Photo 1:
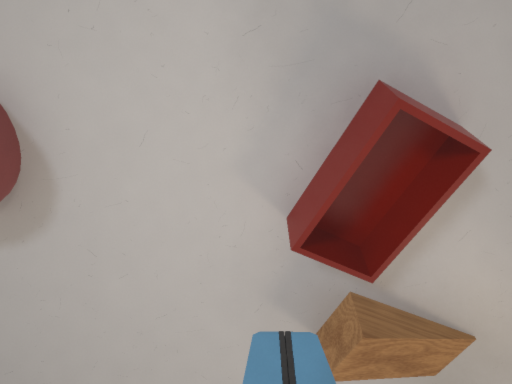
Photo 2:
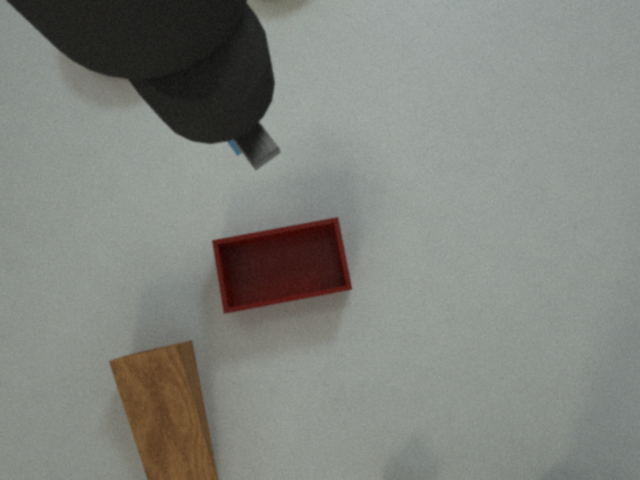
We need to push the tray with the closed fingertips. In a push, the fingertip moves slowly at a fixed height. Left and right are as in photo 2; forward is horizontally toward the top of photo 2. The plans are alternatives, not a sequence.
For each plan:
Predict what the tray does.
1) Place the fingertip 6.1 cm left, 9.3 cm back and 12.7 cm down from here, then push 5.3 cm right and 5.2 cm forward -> It slides, and turns clockwise by about 20° (seen from above).
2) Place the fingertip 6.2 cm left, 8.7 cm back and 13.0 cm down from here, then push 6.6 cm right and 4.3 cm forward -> It slides, and turns clockwise by about 15° (seen from above).
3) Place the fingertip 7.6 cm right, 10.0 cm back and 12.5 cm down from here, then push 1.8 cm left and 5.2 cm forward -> It slides, and turns counterclockwise by about 35° (seen from above).
